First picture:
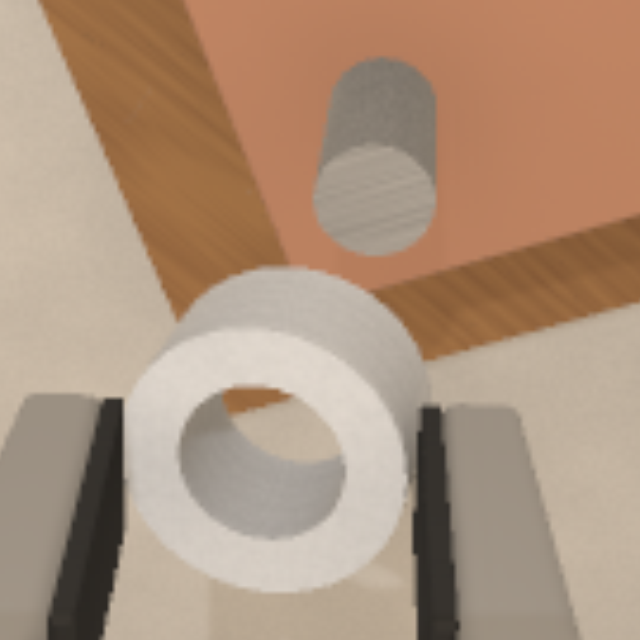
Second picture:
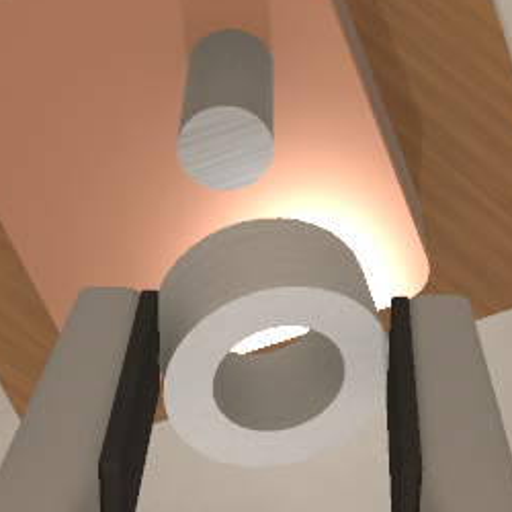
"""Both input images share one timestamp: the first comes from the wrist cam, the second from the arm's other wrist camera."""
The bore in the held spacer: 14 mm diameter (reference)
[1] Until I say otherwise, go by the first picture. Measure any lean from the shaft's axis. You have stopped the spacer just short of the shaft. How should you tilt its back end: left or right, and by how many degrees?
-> Right, 9.4°
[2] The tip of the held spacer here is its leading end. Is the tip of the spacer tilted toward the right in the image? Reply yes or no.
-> yes
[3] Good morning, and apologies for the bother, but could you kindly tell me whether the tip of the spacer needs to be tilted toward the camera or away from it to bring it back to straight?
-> Toward
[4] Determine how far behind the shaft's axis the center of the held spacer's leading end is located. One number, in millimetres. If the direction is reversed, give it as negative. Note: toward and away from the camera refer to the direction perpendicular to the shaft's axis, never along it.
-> 1.1
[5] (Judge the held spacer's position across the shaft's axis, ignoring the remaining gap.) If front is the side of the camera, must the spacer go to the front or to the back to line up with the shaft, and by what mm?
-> To the front, 1.1 mm.
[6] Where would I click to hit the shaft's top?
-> [374, 201]
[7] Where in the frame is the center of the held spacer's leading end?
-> [297, 391]
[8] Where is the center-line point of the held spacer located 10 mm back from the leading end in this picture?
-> [268, 448]
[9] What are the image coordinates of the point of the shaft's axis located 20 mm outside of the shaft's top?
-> [366, 290]
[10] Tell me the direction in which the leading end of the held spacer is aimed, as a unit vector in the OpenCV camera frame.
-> [0.17, -0.29, 0.94]
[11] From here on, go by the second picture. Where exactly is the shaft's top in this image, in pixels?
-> [225, 149]
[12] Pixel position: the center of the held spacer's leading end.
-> [261, 305]
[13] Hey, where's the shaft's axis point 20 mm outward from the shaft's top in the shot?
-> [220, 226]
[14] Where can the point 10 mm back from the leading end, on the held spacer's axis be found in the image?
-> [275, 364]
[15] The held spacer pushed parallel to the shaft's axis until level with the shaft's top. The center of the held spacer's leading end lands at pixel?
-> [263, 144]
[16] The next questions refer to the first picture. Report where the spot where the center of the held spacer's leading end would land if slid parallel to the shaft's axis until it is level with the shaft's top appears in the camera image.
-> [326, 204]
